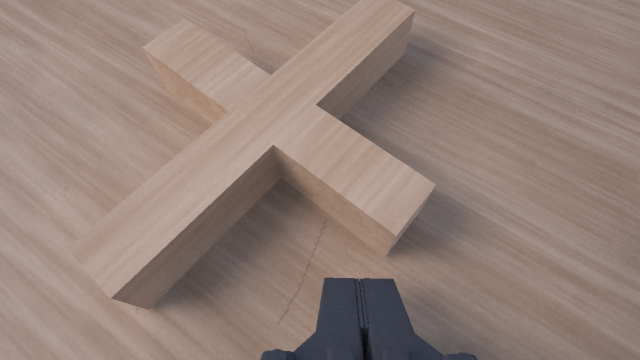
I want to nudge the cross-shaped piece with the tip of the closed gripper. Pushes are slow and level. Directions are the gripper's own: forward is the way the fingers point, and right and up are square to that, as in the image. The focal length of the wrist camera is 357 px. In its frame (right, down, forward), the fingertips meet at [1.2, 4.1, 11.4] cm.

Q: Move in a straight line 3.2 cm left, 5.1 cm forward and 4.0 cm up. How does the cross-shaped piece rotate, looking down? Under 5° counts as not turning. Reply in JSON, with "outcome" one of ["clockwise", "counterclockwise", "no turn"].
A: {"outcome": "no turn"}
